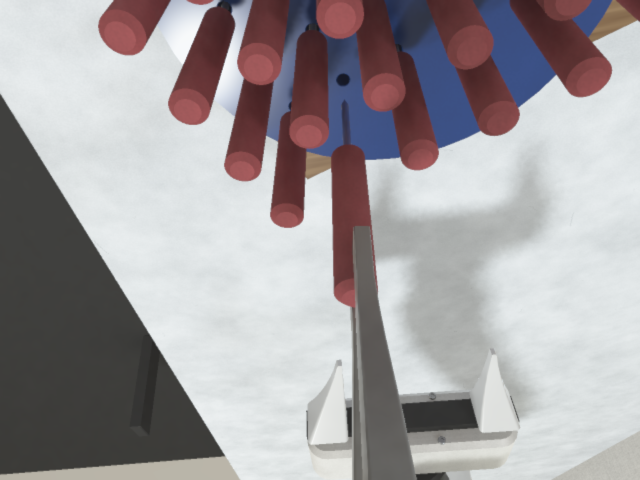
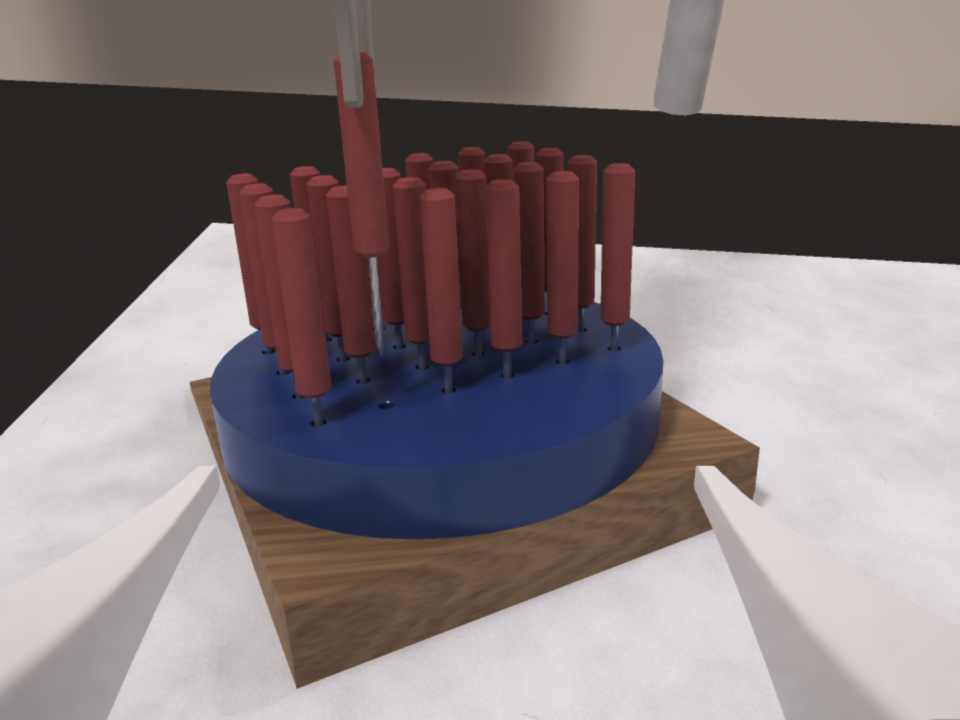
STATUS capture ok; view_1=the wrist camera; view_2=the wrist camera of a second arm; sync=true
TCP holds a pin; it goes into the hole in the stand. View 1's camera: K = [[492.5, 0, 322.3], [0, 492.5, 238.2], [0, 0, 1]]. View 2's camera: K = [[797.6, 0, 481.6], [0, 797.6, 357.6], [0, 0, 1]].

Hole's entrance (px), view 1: [343, 80]
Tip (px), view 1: [344, 100]
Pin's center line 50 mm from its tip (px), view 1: [349, 182]
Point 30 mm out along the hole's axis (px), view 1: [345, 119]
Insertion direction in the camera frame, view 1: [0.00, -0.72, 0.70]
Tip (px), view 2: [382, 356]
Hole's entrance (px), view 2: [386, 405]
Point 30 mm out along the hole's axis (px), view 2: [378, 324]
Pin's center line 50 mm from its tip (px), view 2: [367, 210]
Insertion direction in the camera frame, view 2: [0.04, 0.92, 0.39]
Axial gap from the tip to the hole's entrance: 18.0 mm
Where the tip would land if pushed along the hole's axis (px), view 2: [386, 403]
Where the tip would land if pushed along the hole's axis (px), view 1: [343, 77]
